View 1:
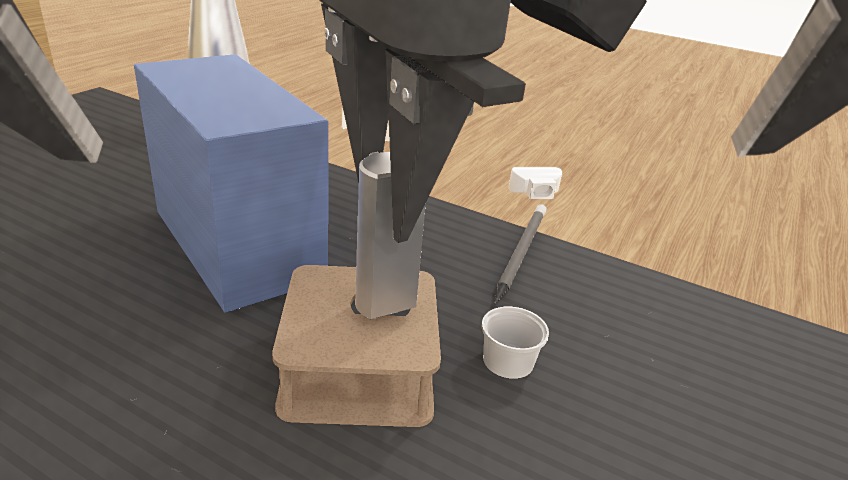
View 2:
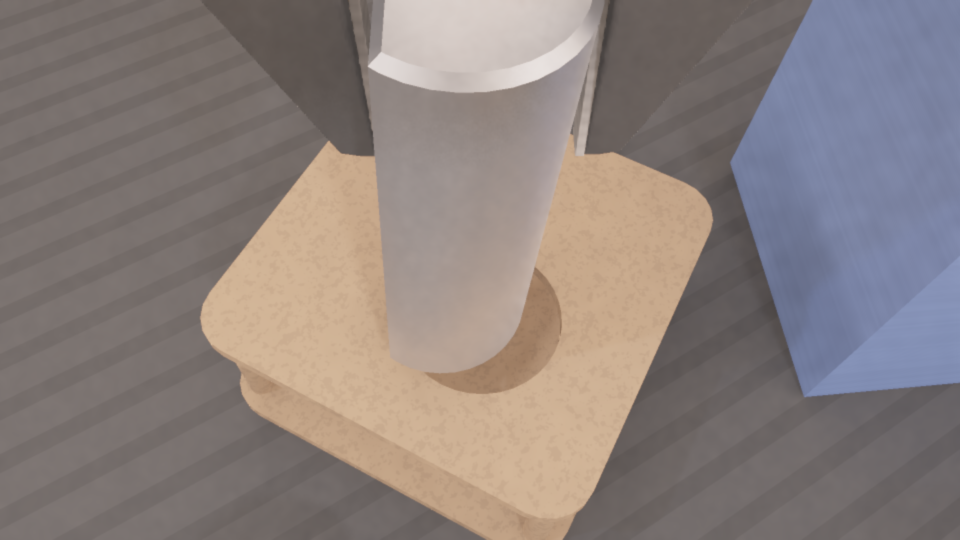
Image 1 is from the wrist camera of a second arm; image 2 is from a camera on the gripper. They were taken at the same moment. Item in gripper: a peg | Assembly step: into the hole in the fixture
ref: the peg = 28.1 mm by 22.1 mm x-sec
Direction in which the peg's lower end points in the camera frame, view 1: [-0.07, 0.86, 0.51]
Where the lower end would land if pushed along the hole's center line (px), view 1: (385, 313)
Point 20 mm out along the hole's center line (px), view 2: (485, 259)
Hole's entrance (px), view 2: (480, 316)

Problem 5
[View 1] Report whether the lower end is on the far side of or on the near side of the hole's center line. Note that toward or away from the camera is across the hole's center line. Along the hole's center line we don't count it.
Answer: Near side

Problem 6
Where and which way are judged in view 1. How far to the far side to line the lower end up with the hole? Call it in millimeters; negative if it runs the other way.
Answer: +6.7
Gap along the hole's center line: 4.6 mm
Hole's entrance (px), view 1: (380, 304)
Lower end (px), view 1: (385, 305)

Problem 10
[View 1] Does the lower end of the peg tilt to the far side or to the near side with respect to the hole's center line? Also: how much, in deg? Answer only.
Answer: 2 degrees to the near side

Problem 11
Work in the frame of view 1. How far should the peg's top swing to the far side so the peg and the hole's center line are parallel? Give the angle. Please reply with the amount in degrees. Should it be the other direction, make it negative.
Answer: -2
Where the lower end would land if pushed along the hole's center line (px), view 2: (441, 310)
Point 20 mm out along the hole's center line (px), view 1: (383, 269)
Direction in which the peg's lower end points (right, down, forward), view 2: [-0.07, 0.47, 0.88]
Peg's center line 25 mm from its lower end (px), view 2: (445, 220)

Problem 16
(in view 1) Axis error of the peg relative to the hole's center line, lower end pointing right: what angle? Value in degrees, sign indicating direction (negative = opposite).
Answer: 0

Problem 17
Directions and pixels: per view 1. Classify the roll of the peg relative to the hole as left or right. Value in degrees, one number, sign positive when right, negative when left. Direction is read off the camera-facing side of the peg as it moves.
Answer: +28

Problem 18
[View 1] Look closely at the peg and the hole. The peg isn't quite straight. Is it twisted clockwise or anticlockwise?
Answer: anticlockwise
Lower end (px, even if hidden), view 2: (440, 298)
